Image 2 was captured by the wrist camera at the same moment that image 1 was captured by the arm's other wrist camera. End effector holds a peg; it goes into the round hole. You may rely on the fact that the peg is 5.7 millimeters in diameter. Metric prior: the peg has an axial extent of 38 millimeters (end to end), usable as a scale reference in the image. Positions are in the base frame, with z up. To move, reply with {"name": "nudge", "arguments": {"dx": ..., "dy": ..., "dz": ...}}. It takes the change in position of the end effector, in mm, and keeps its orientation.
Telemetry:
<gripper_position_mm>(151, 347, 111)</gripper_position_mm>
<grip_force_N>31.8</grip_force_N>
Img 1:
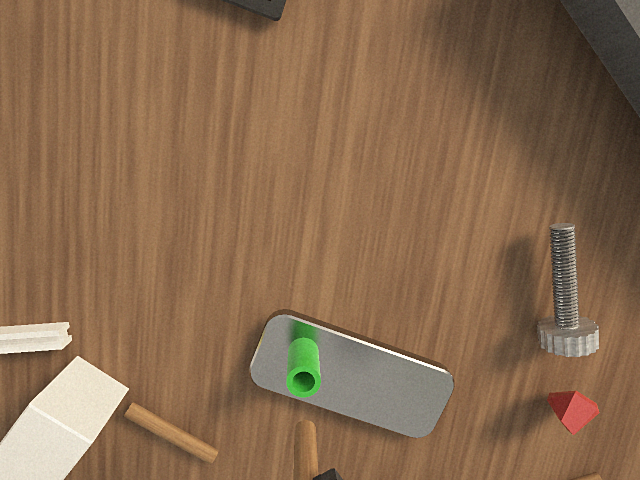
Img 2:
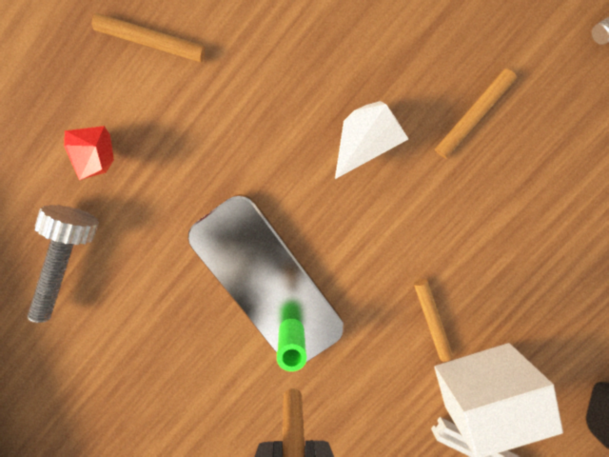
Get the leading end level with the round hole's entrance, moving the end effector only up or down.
{"name": "nudge", "arguments": {"dx": 0, "dy": 0, "dz": -23}}

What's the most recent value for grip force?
31.8 N
